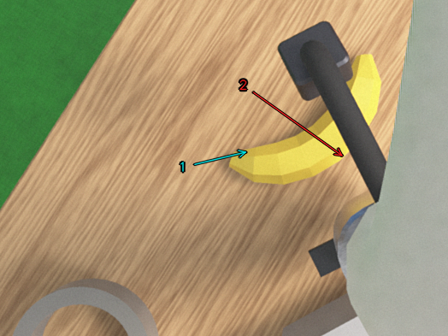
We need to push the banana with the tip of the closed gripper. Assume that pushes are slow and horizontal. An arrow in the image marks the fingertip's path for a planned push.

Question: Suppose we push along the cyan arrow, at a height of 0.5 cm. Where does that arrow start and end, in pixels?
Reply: From (194, 164) to (245, 152)

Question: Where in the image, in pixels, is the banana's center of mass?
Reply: (319, 134)

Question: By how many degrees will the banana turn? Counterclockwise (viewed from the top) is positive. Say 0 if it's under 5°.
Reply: 0
